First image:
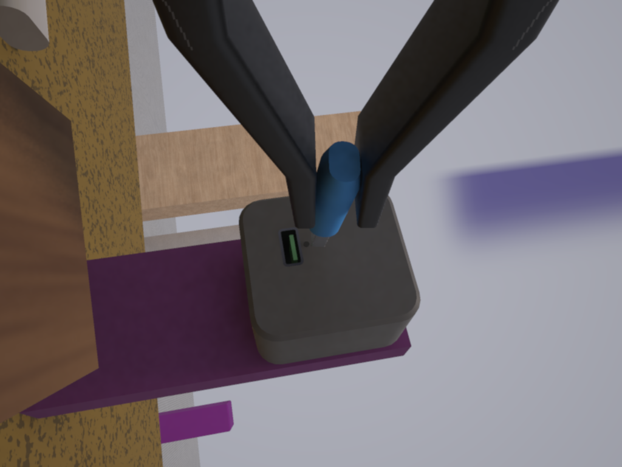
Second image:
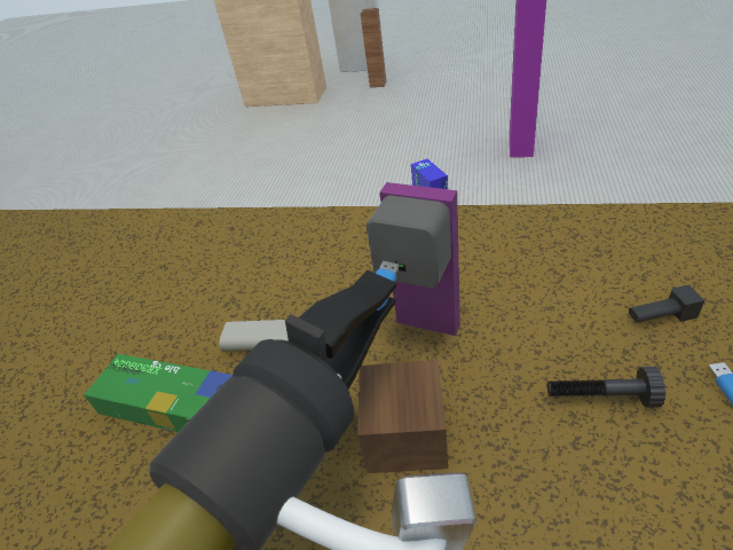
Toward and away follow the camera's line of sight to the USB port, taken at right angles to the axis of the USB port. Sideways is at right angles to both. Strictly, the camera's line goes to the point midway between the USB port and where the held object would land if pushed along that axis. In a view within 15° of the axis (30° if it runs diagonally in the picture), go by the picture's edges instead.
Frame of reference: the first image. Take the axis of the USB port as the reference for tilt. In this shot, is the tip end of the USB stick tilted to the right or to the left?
It's tilted to the left.
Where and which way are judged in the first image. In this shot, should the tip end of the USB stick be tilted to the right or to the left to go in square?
It should be tilted to the right.
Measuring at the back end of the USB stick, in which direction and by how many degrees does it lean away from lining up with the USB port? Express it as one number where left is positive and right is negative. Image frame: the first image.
-6°
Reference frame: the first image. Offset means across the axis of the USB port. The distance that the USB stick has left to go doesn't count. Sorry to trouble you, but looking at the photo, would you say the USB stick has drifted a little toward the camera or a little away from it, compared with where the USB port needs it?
away
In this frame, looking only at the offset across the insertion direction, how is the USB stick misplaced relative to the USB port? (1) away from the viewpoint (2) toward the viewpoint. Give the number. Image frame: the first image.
1
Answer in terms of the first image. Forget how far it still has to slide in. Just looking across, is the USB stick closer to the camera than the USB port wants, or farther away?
farther away
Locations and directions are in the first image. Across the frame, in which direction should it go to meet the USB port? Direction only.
left
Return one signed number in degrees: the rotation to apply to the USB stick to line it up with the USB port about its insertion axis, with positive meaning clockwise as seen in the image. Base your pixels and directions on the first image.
-9
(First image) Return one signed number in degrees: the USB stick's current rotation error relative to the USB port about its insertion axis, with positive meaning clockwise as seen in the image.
9
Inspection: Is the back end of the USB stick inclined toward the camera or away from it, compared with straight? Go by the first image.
The back end is inclined 6° toward the camera.
